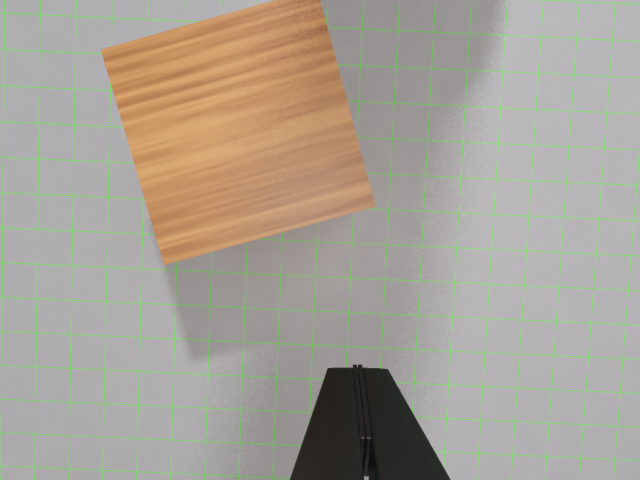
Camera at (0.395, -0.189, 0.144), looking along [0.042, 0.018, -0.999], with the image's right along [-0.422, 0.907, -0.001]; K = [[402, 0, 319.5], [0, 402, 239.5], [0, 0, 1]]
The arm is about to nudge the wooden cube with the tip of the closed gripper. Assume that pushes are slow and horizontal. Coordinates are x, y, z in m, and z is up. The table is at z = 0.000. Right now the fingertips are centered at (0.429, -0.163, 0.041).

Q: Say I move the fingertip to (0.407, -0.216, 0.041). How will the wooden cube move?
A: It slides, and turns clockwise by about 20° (seen from above).

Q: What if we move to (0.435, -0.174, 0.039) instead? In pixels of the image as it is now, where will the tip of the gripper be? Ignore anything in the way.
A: (308, 381)

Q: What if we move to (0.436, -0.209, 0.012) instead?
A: (212, 309)

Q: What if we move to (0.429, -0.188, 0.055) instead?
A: (258, 360)

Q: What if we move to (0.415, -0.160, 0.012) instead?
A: (373, 313)
